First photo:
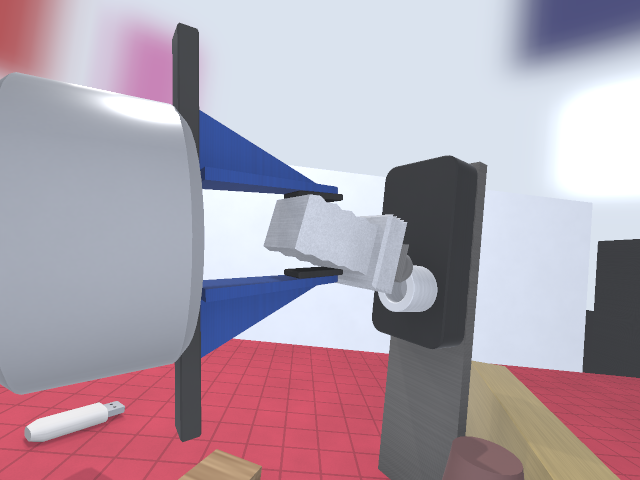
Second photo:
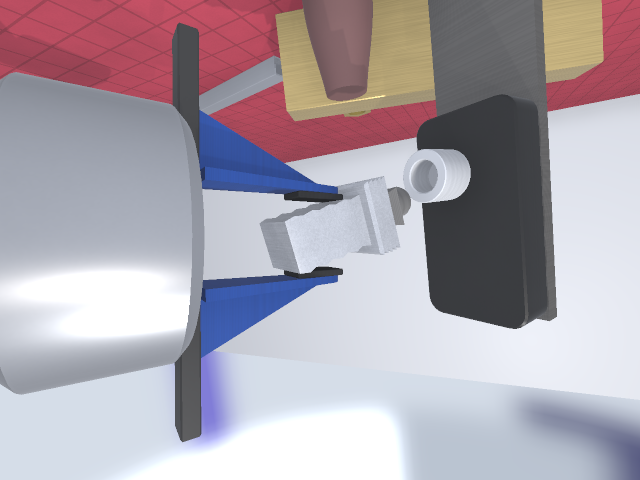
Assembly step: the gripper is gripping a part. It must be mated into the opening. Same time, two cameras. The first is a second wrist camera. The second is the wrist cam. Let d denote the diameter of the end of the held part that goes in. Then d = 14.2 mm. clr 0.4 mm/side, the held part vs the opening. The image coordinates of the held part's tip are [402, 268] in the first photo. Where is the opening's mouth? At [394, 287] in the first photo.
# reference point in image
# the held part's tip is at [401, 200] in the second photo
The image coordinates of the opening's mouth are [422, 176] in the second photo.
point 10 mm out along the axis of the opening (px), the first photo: [380, 286]
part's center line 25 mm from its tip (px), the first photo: [365, 254]
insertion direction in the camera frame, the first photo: [0.82, 0.12, 0.56]
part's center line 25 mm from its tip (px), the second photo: [361, 215]
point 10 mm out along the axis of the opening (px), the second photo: [407, 177]
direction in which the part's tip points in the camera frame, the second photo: [0.81, -0.32, 0.49]
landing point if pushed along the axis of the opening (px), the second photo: [409, 199]
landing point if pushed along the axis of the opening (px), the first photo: [410, 269]

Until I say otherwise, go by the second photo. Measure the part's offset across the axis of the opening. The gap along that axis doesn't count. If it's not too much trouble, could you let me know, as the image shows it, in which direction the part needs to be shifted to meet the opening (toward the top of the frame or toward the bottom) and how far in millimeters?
Toward the top of the frame, 10 mm

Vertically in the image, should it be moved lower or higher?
Higher

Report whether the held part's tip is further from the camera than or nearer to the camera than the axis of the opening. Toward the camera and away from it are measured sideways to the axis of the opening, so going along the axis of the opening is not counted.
further

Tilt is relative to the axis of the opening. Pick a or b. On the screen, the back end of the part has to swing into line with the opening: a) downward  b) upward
b

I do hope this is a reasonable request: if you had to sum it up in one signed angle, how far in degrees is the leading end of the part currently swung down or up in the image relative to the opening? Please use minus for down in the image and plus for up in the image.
+11°

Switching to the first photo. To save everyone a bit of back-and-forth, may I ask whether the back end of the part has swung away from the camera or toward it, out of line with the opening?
Toward

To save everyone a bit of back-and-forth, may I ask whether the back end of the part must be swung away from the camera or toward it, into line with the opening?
Away
